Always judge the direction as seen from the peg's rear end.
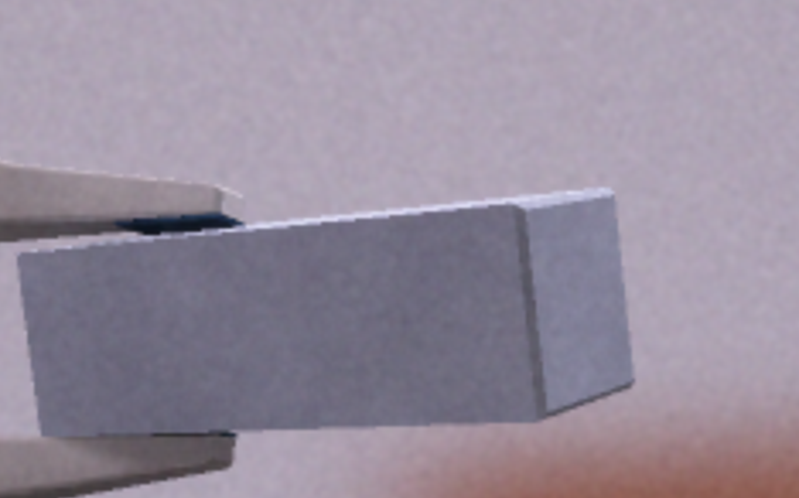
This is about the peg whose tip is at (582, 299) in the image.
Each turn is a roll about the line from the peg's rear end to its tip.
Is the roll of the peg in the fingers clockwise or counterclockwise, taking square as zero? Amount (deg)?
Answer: Clockwise, 16°

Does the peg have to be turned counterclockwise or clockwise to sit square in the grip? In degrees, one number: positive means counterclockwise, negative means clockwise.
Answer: 16
